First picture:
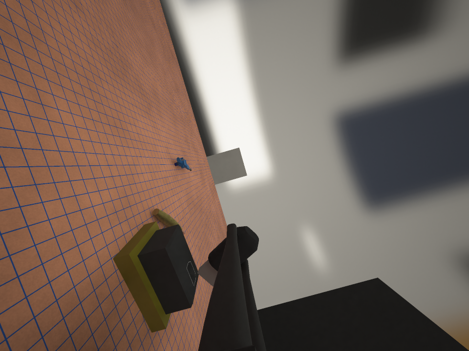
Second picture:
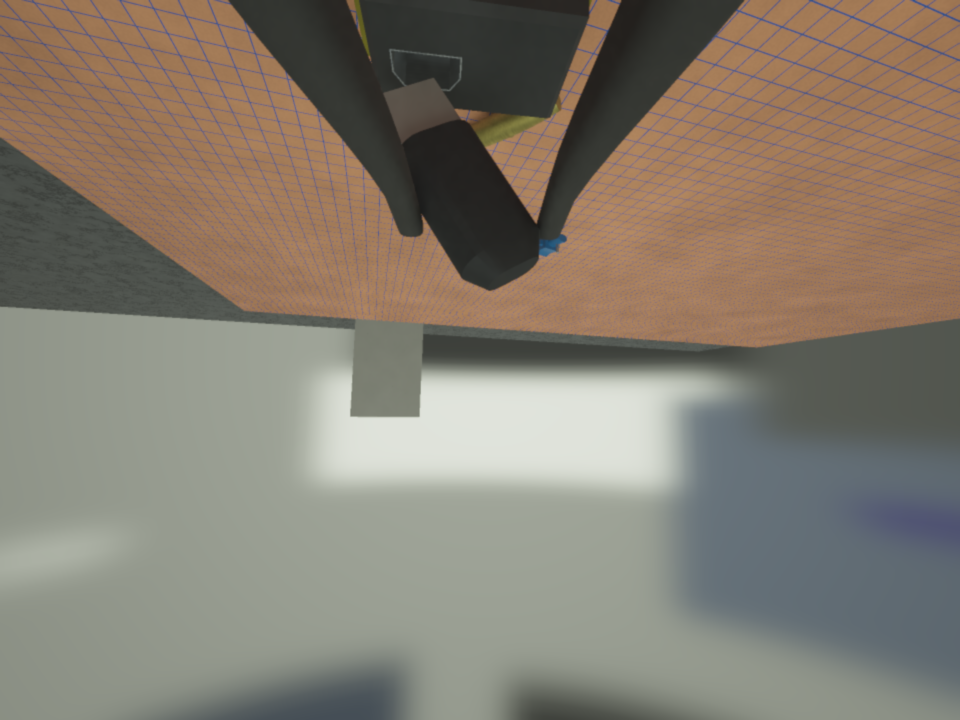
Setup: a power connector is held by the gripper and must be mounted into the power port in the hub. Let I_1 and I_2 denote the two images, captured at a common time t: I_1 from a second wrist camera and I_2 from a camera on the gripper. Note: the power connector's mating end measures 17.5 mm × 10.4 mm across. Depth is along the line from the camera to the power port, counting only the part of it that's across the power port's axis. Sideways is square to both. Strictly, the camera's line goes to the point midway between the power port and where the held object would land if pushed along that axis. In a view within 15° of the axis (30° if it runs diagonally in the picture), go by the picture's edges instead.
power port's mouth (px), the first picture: (191, 272)
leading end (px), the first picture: (206, 275)
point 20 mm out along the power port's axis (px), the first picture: (214, 265)
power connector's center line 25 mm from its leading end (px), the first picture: (226, 257)
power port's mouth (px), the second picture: (426, 71)
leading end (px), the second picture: (403, 103)
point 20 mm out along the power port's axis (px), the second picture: (424, 138)
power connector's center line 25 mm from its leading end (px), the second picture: (450, 177)
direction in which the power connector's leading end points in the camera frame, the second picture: [-0.52, -0.85, 0.12]
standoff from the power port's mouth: 11.6 mm
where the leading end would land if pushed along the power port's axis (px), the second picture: (405, 64)
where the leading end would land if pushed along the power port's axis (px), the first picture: (193, 278)

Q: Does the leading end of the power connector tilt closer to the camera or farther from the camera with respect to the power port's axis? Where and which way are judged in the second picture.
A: farther

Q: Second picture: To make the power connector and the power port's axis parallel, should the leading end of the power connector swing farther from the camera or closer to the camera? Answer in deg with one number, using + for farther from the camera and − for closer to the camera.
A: -9

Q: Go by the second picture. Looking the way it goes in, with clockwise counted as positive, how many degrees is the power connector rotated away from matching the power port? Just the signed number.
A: +6

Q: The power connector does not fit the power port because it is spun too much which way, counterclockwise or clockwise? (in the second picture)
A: clockwise

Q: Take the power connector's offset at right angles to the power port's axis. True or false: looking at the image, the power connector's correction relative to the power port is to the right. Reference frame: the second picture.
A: True

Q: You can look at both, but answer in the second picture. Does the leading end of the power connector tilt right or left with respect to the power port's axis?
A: left

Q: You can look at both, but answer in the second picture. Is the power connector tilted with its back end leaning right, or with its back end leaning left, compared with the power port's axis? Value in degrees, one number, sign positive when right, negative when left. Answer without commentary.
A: 31

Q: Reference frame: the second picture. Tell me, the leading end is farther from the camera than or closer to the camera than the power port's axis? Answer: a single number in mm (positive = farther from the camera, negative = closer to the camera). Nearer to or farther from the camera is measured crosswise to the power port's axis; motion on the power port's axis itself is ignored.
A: -1.0

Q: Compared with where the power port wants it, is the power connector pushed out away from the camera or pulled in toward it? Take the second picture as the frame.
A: Pulled in
